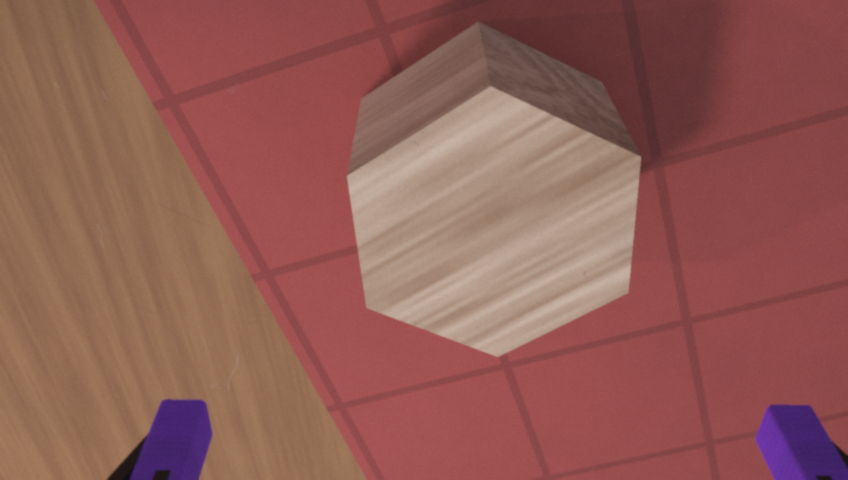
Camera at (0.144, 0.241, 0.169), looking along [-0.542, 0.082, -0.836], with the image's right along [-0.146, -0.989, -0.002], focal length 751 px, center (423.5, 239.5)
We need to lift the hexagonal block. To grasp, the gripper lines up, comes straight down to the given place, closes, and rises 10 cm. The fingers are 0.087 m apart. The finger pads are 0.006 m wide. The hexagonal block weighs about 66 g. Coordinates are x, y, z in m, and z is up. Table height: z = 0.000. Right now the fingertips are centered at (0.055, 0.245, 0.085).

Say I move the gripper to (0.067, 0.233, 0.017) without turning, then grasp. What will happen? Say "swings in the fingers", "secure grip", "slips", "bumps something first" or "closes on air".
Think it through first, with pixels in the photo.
Open fingertips: (318, 149) and (706, 153)
Their height above the table: 0.017 m
Way in: clear.
The fingers overlap it by 0.022 m from their tips.
Width at the pads: 0.057 m
Once gripped, the pads press on it head-on.
Weight: about 66 g
Center of mass: (488, 191), 0.009 m horizontally from the middle of where it's gripped
The pads can hold that.
Answer: secure grip

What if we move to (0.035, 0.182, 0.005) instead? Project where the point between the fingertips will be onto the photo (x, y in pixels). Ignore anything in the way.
(717, 213)

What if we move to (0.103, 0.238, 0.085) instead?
(503, 138)

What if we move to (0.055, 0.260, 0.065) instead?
(394, 347)

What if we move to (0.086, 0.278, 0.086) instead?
(229, 292)

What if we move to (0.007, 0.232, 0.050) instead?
(551, 446)
